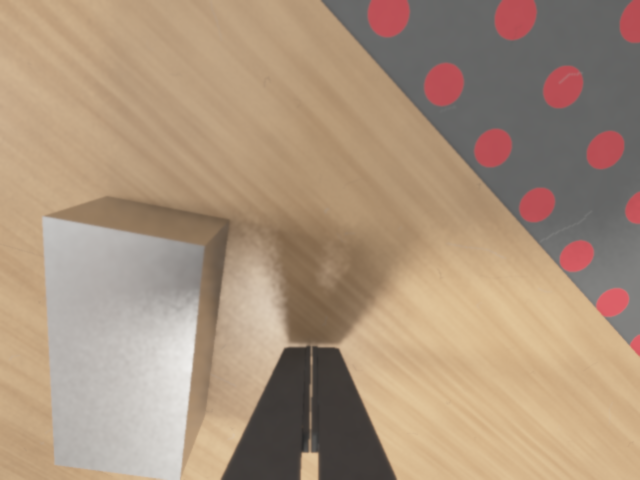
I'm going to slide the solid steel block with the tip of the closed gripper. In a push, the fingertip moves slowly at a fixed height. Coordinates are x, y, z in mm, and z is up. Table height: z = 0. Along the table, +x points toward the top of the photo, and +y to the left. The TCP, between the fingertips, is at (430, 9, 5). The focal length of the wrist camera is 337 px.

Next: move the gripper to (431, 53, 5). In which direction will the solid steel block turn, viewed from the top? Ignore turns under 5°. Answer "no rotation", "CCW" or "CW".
CW
